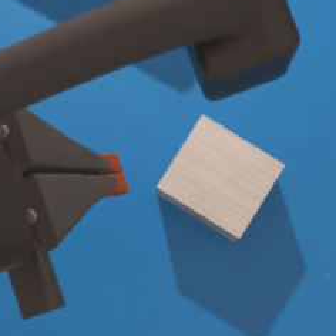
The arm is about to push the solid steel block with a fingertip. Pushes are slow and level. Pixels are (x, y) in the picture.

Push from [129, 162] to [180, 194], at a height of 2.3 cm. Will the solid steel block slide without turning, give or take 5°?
No.
